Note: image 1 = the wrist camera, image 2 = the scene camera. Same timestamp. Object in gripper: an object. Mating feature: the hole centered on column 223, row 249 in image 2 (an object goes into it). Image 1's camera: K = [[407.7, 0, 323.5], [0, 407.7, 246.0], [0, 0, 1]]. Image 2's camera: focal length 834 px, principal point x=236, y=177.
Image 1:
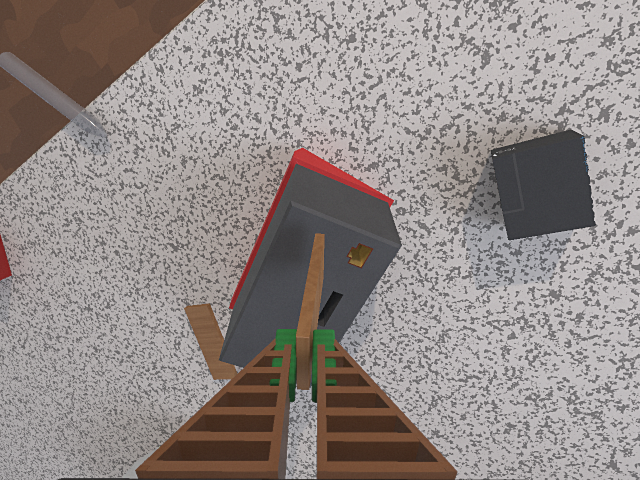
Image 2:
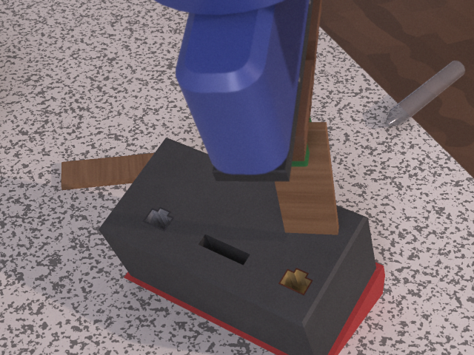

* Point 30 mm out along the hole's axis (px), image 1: x=329, y=349
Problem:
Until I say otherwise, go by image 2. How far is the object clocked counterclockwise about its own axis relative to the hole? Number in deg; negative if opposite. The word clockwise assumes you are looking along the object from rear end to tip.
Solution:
23
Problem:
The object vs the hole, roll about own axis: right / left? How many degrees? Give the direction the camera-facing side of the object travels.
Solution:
Right, 23°
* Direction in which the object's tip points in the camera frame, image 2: [0.16, 0.61, 0.78]
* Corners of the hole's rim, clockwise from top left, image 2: x=205, y=234, x=250, y=254, x=243, y=265, x=198, y=244
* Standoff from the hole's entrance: 10.5 mm
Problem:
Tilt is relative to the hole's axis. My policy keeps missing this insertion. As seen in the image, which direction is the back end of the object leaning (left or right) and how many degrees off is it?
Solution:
Right, 4 degrees
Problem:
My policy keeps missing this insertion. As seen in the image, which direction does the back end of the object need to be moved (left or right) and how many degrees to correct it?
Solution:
Left, 4 degrees
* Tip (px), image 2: x=311, y=229
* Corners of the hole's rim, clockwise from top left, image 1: x=333, y=290, x=343, y=294, x=324, y=327, x=314, y=323
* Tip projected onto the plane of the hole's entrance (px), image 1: x=319, y=244
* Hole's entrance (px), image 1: x=328, y=309
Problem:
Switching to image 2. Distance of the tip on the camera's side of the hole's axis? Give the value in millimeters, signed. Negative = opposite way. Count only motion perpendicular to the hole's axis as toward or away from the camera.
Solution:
12.9
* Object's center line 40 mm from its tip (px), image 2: x=303, y=175
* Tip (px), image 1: x=319, y=255
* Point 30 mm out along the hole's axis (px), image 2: x=208, y=216
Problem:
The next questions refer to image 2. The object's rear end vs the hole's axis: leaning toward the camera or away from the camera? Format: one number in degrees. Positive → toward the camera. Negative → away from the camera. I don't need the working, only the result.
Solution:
-3
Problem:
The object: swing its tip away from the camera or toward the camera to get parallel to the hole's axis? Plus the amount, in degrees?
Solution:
Away, 3°
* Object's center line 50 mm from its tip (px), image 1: x=309, y=323
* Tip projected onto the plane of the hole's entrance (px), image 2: x=315, y=241
